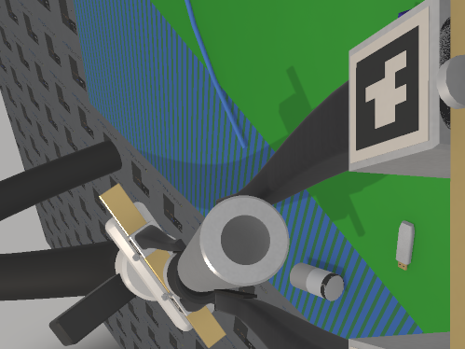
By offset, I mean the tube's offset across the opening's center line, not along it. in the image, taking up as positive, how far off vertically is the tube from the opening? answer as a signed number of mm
+5 mm
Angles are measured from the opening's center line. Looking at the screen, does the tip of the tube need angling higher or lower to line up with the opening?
Higher
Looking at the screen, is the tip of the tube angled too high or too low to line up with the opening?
Too low
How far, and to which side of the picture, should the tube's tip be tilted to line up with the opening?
9° to the left
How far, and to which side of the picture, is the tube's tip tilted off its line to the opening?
9° to the right
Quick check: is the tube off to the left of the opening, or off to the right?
It's off to the left.
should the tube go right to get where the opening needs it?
yes
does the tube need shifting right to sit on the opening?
yes
